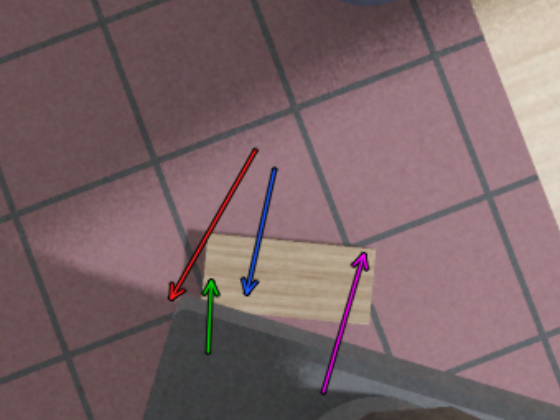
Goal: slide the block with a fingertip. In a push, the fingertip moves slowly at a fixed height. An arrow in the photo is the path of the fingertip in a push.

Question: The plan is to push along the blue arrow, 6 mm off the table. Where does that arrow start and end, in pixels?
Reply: From [274, 169] to [246, 293]

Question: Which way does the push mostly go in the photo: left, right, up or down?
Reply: down

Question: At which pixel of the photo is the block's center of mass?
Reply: [287, 277]

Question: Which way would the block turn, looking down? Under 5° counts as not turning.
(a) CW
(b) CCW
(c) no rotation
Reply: b
